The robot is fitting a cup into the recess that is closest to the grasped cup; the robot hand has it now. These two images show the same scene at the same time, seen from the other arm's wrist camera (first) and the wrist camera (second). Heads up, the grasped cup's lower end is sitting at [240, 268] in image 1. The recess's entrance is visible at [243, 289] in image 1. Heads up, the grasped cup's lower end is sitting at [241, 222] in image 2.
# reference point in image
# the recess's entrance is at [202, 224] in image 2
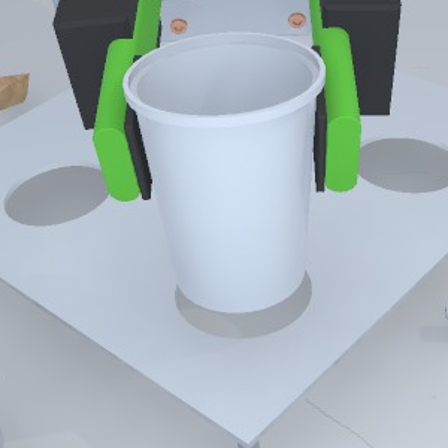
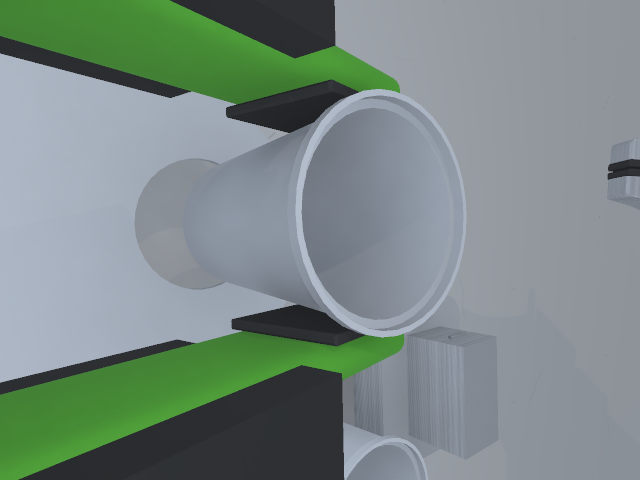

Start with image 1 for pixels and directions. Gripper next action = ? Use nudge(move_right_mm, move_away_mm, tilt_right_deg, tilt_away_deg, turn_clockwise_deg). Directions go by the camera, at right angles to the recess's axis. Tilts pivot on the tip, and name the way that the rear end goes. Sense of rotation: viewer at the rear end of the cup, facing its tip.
nudge(0.3, 5.4, 0, -1, 0)
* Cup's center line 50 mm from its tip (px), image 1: [224, 79]
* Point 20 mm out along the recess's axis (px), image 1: [238, 227]
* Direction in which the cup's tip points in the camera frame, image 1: [0.05, 0.63, 0.77]
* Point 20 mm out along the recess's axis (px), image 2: [238, 221]
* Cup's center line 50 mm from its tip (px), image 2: [385, 214]
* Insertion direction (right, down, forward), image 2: [-0.63, 0.00, 0.78]
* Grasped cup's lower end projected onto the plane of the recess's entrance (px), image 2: [220, 223]
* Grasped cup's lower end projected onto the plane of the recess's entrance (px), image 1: [243, 304]
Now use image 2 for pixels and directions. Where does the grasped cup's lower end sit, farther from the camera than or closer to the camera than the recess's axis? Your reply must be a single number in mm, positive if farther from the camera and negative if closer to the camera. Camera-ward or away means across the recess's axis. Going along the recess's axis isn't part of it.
+5
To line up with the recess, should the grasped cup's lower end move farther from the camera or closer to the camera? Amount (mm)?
Closer, 5 mm
